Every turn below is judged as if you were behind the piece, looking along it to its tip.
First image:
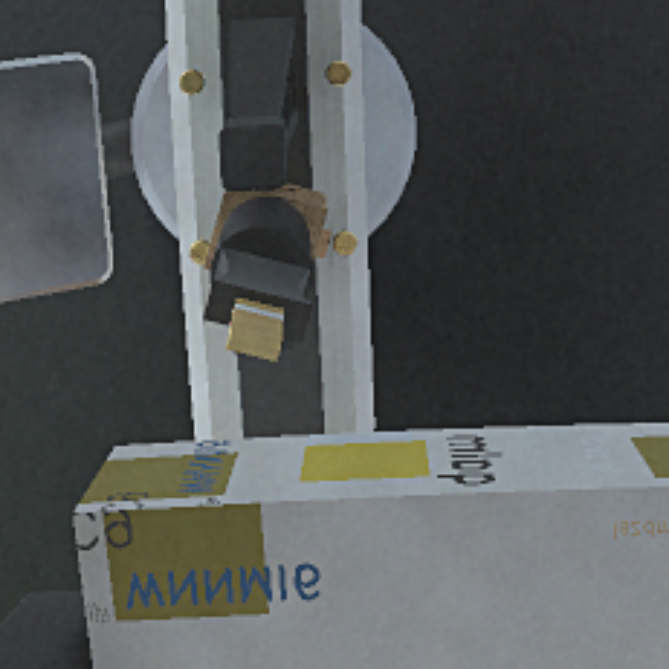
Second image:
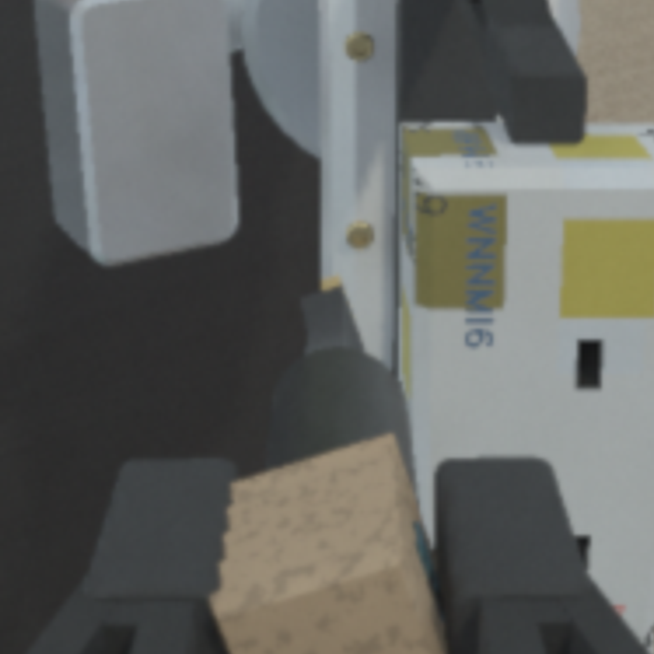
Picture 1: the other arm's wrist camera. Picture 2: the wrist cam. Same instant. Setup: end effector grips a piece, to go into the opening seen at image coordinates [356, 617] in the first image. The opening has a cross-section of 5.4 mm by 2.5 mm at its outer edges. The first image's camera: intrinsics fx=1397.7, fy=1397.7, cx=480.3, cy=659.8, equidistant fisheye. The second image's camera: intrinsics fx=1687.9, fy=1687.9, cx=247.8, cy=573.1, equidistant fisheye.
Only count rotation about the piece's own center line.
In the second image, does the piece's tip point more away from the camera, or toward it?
away

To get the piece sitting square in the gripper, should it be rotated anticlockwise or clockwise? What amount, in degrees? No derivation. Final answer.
18° clockwise
